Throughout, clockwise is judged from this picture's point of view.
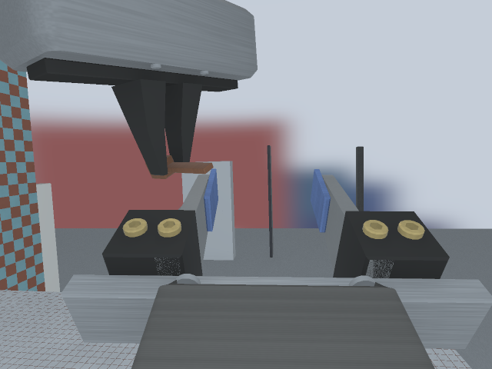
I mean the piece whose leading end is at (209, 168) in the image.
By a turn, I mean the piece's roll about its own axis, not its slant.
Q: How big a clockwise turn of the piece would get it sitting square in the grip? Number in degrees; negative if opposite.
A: 20
